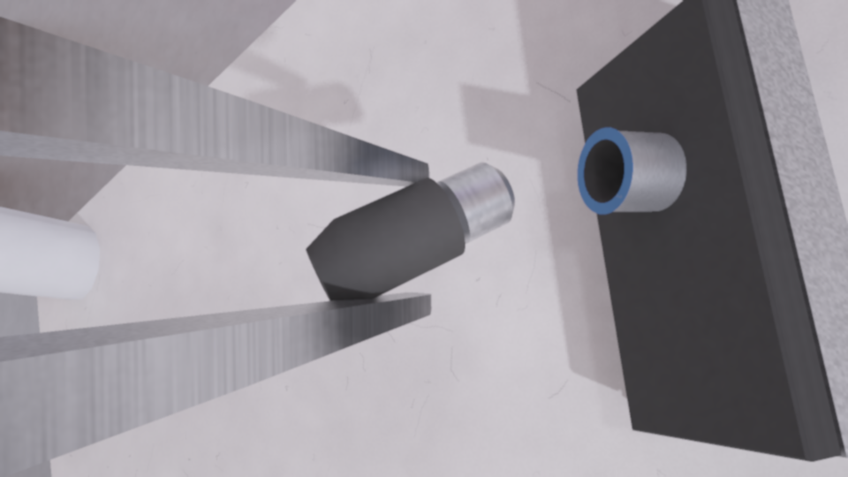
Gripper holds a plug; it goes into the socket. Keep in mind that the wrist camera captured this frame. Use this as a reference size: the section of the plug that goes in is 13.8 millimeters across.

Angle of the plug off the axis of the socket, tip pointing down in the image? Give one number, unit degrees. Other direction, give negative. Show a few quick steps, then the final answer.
Tip at (501, 189)
30 mm back along its center line: (371, 250)
If it were straight, that would be at (358, 188)
The difference has a component of 62.5 px down in the image
At about 5.23 px/mm, that's 62.5 / 5.23 = 12.0 mm
Its tail end leans asin(12.0 / 30) = 24° that way, so its tip points up in the image
So: -24

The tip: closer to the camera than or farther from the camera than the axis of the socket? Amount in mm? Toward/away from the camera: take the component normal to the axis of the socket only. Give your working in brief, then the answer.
Tip at (501, 189), socket at (603, 171)
Gap along the axis ≈ 27.7 mm
Pushed straight in, it lands at (612, 190)
Its miss has a component of 10.5 px closer to the camera
Scale that way ≈ 2.88 px/mm
Offset = 10.5 / 2.88 = 3.6 mm
So: closer, 3.6 mm

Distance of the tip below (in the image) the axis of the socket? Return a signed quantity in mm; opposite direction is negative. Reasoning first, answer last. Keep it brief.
Tip at (501, 189), socket at (603, 171)
Gap along the axis ≈ 27.7 mm
Pushed straight in, it lands at (612, 190)
Its miss has a component of 18.7 px down in the image
Scale that way ≈ 4.44 px/mm
Offset = 18.7 / 4.44 = 4.2 mm
So: 4.2
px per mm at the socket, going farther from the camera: 2.8
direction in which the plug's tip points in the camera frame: [0.87, -0.42, 0.25]
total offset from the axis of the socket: 5.6 mm
